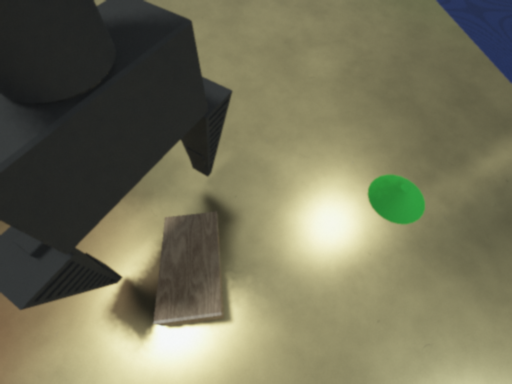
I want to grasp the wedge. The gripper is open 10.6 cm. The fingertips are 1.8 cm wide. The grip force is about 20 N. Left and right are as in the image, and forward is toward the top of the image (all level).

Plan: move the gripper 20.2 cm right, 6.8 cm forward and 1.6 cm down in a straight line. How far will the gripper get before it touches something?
All the way
